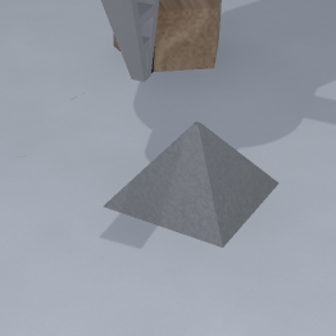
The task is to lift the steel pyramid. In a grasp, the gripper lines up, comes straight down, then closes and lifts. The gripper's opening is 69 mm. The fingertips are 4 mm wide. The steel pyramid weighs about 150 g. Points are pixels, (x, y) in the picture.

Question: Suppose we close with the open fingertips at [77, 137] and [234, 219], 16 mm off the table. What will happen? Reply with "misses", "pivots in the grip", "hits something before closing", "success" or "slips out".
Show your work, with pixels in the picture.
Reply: Way in: clear.
Between the pads: nothing. They close 7 mm to the side of it.
Answer: misses
